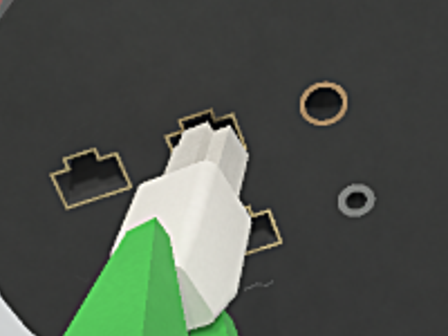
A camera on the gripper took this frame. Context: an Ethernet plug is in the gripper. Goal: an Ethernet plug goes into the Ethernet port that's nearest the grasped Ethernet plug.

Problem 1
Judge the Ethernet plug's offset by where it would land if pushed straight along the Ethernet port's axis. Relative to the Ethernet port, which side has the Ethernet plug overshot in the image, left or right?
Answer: Right
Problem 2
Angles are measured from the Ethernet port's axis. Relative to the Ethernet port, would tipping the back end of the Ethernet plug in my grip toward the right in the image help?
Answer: Yes
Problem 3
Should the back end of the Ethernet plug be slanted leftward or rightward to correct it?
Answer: It should be slanted rightward.
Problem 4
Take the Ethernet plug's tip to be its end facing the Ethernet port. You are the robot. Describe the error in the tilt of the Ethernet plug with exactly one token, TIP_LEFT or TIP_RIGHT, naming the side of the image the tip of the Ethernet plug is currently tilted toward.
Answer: TIP_RIGHT
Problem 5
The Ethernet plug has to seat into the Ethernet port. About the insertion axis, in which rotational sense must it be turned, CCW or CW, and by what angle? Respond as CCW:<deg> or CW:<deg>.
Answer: CW:11.5
